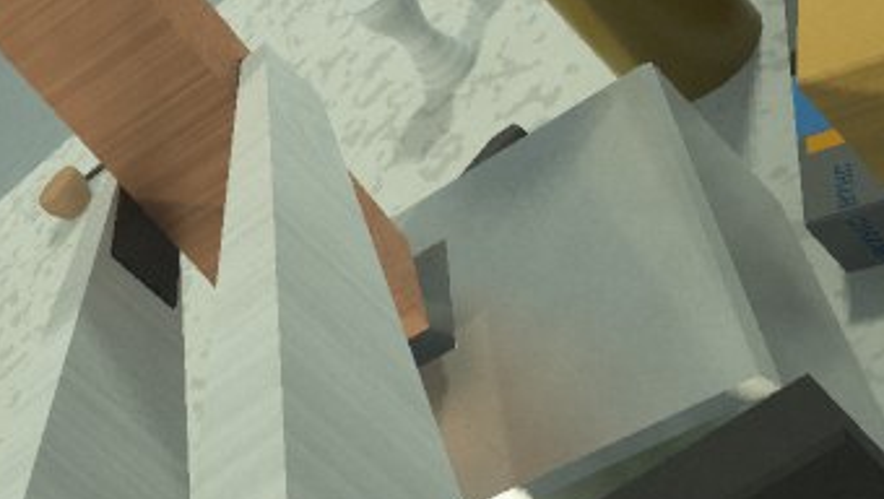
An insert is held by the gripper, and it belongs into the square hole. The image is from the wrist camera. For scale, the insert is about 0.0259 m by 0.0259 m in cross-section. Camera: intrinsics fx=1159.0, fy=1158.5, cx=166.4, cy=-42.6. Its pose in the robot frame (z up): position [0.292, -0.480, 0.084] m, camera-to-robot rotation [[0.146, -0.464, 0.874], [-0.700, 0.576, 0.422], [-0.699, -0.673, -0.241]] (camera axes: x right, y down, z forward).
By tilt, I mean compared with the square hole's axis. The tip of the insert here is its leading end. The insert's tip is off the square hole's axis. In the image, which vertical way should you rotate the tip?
Up

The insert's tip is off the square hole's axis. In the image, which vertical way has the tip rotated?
Down

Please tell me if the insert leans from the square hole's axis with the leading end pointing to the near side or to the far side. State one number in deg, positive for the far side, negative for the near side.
+2

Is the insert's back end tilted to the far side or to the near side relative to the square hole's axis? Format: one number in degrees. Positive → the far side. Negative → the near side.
-2

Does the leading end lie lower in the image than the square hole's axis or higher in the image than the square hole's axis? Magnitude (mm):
Lower, 3 mm

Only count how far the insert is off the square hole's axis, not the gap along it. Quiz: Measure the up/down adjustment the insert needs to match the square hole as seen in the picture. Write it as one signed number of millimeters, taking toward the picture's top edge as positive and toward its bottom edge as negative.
+3 mm

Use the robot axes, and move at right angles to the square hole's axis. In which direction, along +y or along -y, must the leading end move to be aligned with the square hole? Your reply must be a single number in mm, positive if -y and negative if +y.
0

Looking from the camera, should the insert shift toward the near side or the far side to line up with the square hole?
Far side

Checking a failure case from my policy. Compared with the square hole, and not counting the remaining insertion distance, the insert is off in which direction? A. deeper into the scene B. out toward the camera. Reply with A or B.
B

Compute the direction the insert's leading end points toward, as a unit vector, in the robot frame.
[-0.03, 0.10, -0.99]

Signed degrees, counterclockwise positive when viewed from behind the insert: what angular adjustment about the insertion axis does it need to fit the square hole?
-8

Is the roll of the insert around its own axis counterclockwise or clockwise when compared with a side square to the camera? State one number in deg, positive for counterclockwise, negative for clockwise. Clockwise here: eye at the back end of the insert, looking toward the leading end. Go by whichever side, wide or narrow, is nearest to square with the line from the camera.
-20

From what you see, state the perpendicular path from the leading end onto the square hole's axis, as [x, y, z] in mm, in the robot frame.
[5.3, 0.3, 0.0]
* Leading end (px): (361, 315)
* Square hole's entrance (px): (390, 323)
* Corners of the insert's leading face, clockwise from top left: (303, 304), (408, 241), (429, 327), (311, 394)
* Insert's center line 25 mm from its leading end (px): (285, 226)
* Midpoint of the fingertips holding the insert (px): (209, 132)
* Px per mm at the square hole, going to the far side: 2.9
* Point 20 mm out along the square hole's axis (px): (323, 262)
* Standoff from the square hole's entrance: 9 mm
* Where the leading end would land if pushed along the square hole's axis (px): (392, 342)
